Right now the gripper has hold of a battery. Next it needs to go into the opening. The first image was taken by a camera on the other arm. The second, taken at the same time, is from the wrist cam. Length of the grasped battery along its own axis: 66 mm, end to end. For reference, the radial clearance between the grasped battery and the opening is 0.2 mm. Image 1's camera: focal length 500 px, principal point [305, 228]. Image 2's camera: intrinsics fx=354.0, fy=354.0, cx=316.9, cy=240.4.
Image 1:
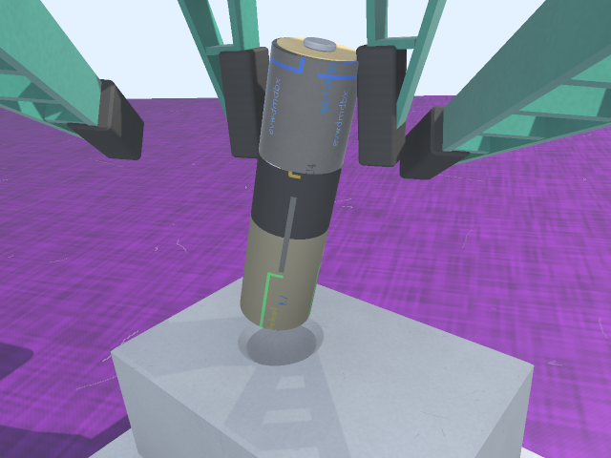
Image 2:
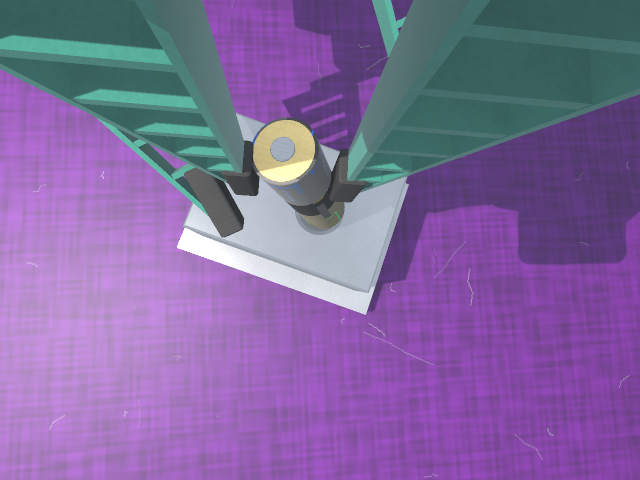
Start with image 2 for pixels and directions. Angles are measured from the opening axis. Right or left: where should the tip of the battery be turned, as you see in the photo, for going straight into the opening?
left
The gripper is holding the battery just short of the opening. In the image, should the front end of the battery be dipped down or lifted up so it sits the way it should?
up
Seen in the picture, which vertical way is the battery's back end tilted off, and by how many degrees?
Up, 2°
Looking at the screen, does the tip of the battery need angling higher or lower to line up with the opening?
Higher
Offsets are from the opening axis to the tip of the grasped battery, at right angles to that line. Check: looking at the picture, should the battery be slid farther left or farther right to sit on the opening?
Farther left
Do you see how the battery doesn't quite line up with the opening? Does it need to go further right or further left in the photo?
It needs to go further left.
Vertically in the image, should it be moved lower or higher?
Higher
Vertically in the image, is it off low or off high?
Low
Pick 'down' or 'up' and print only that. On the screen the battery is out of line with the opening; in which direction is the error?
down
